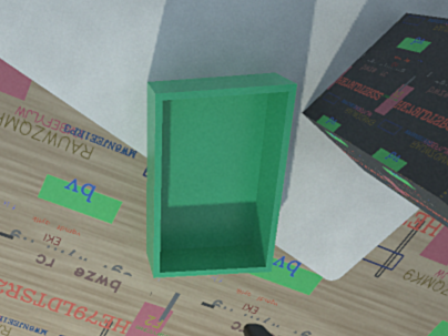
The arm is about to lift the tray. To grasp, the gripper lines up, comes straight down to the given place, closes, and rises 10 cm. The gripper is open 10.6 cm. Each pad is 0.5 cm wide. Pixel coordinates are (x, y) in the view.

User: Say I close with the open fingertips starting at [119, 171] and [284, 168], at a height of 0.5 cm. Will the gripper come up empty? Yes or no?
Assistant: No
